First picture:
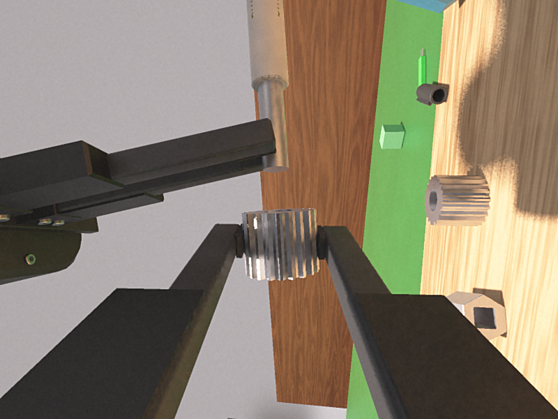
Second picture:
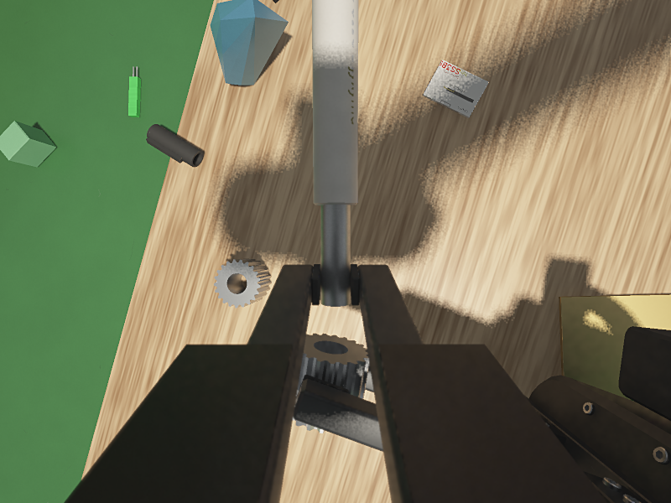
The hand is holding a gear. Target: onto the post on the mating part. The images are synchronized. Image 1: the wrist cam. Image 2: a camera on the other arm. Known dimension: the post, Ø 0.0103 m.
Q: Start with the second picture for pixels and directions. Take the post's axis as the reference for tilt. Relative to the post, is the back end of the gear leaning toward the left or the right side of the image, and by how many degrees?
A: Toward the left side, 9 degrees
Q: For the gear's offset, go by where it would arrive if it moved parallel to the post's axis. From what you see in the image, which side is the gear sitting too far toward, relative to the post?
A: The left
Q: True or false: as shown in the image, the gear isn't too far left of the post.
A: False
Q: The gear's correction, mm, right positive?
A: 1.7 mm
